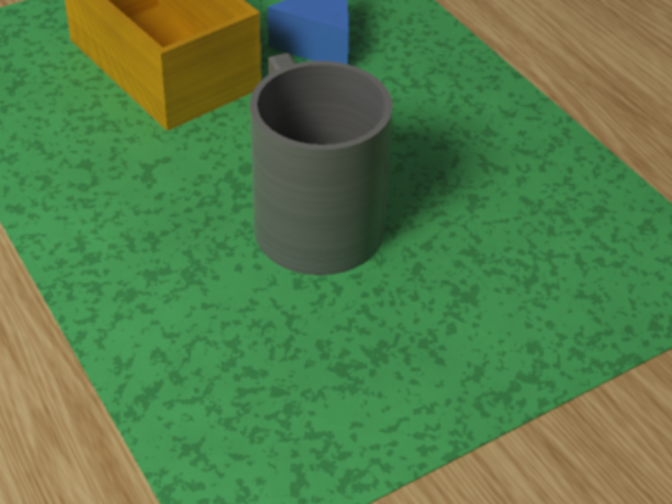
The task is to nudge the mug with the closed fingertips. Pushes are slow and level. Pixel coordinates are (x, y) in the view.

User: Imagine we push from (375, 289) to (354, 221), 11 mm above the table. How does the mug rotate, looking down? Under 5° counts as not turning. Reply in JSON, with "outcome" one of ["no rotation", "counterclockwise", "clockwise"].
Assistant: {"outcome": "counterclockwise"}

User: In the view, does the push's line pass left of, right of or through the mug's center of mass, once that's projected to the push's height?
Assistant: Right of it

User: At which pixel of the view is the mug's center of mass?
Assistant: (315, 169)
